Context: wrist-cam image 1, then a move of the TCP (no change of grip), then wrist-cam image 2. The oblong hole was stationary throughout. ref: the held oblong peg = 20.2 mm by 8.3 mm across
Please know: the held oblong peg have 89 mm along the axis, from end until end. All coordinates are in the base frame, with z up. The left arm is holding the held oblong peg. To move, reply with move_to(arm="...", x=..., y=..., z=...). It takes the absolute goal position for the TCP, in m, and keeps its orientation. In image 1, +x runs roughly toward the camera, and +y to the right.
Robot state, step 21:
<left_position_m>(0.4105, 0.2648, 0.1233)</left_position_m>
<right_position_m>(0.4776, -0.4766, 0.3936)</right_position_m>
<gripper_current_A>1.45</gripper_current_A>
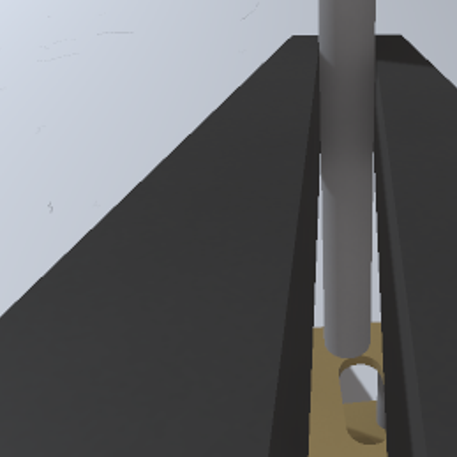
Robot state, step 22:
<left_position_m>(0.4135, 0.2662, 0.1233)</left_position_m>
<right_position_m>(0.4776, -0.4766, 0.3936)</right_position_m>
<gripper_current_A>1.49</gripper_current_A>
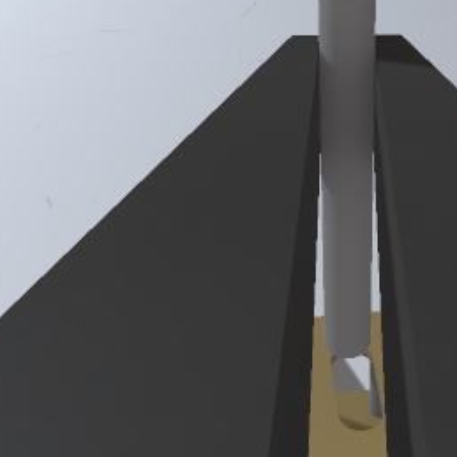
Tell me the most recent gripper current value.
1.49 A
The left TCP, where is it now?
(0.4135, 0.2662, 0.1233)
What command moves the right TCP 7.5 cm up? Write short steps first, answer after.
Now at (0.4776, -0.4766, 0.3936)
Move by (0.0000, 0.0000, 0.0750)
x: 0.4776 + 0.0000 = 0.4776
y: -0.4766 + 0.0000 = -0.4766
z: 0.3936 + 0.0750 = 0.4686
Answer: move_to(arm="right", x=0.4776, y=-0.4766, z=0.4686)
